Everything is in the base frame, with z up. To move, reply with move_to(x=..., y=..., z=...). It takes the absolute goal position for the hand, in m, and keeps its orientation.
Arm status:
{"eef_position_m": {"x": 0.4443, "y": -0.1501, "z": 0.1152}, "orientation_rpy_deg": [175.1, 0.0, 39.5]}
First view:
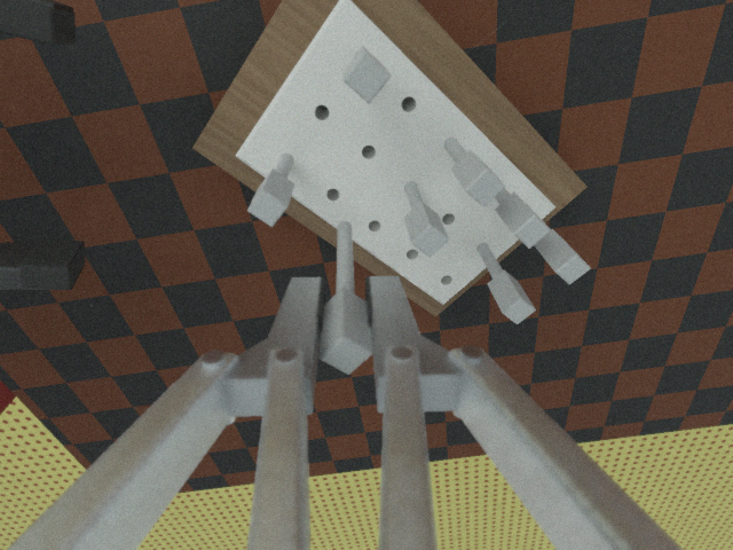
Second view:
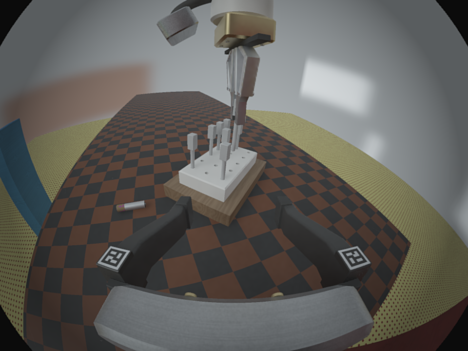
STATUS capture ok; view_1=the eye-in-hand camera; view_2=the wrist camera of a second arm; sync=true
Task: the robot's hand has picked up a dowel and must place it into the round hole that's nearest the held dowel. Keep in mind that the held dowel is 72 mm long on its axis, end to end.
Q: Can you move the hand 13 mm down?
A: move_to(x=0.4443, y=-0.1501, z=0.1022)
